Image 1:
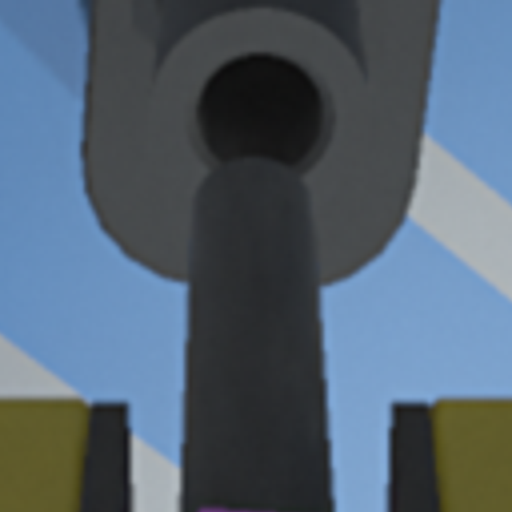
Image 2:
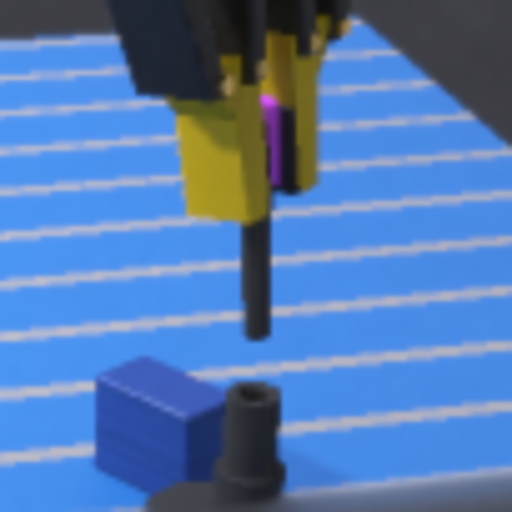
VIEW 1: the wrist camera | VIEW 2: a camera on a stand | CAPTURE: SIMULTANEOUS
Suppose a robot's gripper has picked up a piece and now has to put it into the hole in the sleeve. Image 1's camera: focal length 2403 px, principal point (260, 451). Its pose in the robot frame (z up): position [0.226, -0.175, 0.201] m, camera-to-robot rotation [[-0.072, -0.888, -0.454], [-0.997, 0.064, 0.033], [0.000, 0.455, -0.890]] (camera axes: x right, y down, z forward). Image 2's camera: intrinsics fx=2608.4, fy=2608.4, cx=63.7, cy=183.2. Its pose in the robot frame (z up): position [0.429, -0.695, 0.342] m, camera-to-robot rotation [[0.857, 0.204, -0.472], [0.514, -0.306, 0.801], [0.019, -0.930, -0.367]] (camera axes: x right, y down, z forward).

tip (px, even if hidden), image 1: (252, 211)
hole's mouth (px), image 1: (260, 118)
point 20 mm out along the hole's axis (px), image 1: (260, 241)
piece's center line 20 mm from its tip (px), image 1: (255, 384)
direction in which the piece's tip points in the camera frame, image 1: [-0.01, -0.51, 0.86]
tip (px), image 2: (256, 336)
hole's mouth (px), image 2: (253, 392)
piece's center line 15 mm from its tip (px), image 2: (256, 279)
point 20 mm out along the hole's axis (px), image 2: (257, 319)
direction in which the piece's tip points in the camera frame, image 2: [0.03, 0.94, 0.34]
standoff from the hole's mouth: 15.2 mm
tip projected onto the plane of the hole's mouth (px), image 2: (254, 392)
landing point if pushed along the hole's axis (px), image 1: (253, 120)

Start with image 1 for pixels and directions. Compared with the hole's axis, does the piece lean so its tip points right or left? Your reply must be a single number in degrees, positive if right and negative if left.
-1

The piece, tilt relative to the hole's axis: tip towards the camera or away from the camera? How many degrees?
3° towards

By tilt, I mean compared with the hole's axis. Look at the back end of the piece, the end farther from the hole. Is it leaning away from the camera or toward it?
Away

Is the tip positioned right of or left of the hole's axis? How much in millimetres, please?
0.4 mm left
